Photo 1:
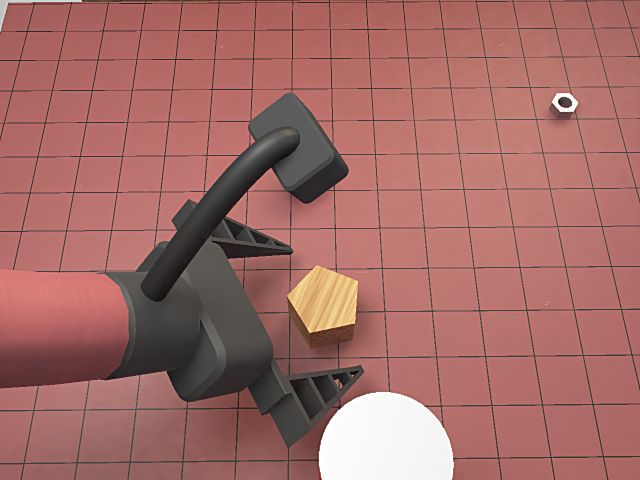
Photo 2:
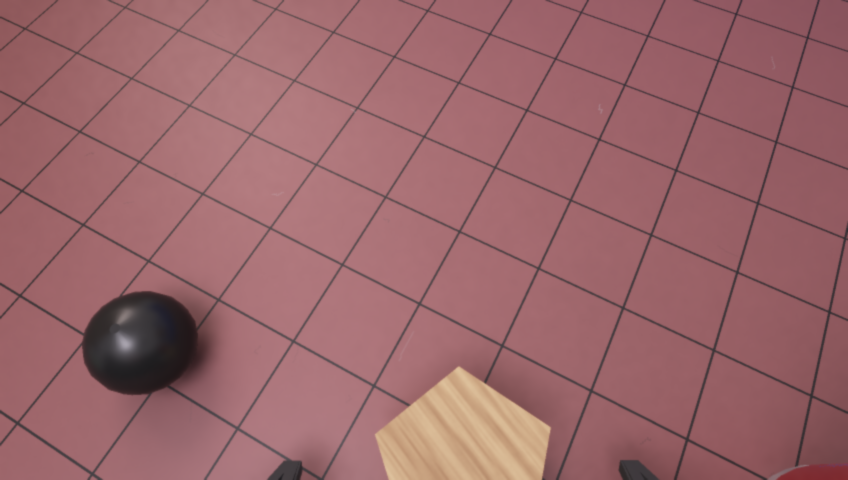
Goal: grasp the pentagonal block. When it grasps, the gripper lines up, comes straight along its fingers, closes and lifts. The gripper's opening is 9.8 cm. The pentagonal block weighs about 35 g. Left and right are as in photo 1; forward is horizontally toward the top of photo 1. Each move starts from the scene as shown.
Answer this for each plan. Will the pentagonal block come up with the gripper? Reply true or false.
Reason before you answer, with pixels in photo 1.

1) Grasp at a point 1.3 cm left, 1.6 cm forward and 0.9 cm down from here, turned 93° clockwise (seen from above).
Open fingertips: (244, 319) and (365, 266)
Their height above the table: 0.9 cm
Way in: clear.
The fingers overlap it by 1.0 cm from their tips.
They only catch its edge, so the first finger pushes it aside.
Answer: false

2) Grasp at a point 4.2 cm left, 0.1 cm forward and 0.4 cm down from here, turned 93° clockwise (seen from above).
Open fingertips: (201, 336) and (327, 282)
Their height above the table: 1.4 cm
Way in: a finger hits the pentagonal block at (326, 279).
Answer: false

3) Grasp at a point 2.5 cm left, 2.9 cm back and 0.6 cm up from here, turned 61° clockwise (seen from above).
Open fingertips: (246, 404) and (326, 288)
Their height above the table: 2.4 cm
Way in: a finger hits the pentagonal block at (314, 269).
Answer: false

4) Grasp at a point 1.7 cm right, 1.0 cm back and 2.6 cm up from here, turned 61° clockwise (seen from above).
Open fingertips: (310, 366) and (386, 251)
Their height above the table: 4.4 cm
Way in: clear.
Between the pads: nothing. They close 1.3 cm to the side of it.
Answer: false

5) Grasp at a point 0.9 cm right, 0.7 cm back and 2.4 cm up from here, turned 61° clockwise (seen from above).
Open fingertips: (298, 362) and (374, 248)
Their height above the table: 4.2 cm
Way in: clear.
Between the pads: nothing. They close 1.0 cm short of it.
Answer: false
